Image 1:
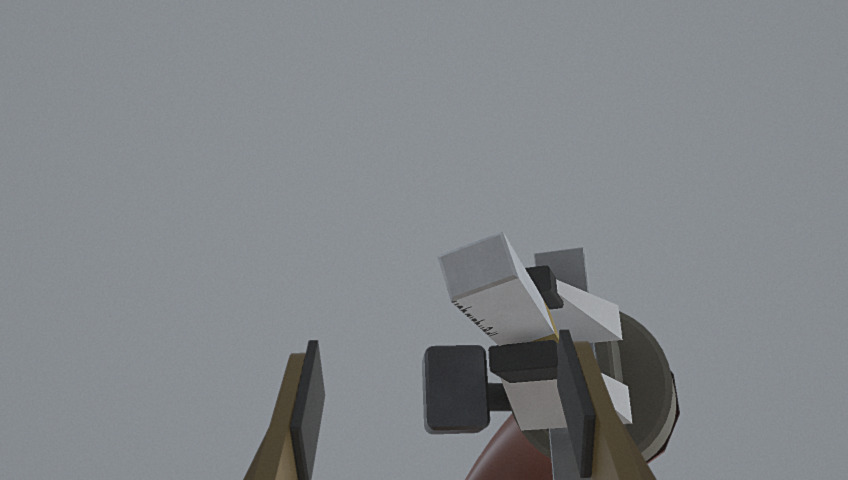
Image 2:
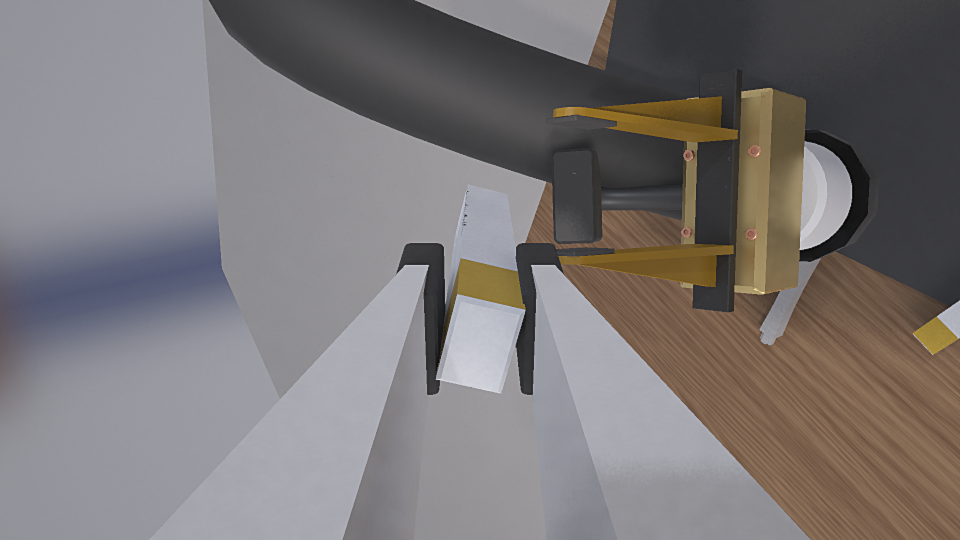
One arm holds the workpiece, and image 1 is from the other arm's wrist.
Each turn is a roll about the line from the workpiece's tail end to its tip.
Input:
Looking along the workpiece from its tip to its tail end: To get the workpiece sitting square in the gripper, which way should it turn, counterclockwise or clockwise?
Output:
Clockwise
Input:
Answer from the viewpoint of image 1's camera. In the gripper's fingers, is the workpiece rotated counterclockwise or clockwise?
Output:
Counterclockwise
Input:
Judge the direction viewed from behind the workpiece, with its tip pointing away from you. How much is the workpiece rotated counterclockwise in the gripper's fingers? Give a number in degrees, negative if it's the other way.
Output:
-13.9
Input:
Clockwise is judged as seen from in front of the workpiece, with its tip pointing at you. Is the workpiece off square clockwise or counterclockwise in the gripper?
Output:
Counterclockwise
